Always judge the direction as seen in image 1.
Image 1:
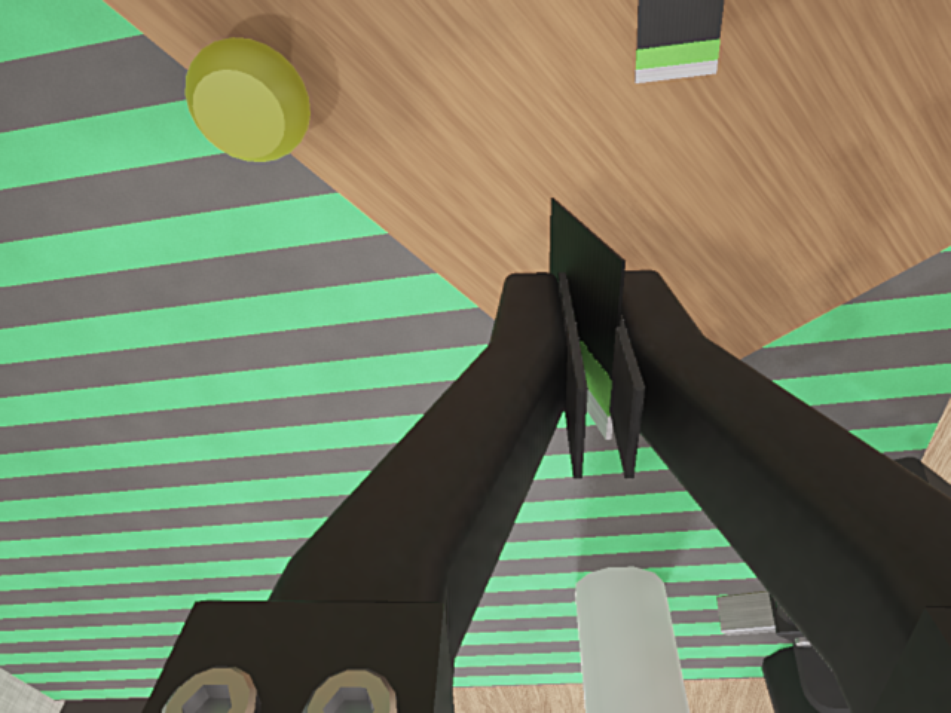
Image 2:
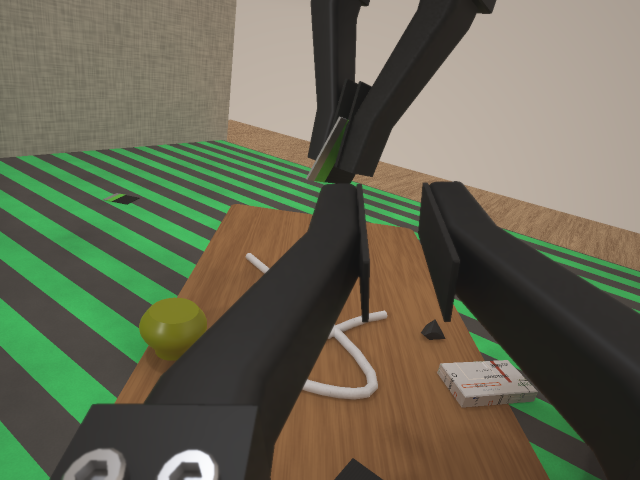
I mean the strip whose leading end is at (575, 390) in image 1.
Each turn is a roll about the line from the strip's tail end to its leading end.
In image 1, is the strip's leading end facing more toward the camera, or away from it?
Away
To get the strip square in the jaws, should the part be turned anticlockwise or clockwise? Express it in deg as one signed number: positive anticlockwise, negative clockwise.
-16.3
